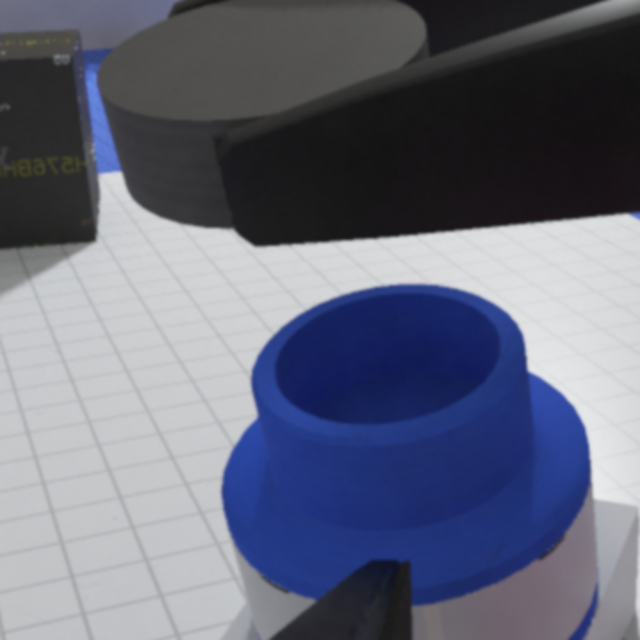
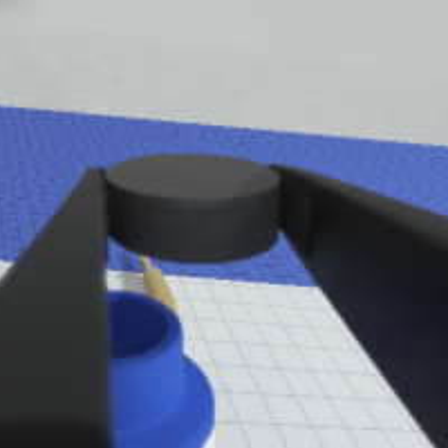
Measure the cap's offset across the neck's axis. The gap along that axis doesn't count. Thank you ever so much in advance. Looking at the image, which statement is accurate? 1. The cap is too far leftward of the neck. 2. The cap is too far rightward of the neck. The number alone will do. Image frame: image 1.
1
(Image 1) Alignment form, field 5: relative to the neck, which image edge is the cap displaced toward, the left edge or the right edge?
Left edge
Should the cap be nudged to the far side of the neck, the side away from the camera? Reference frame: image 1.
No
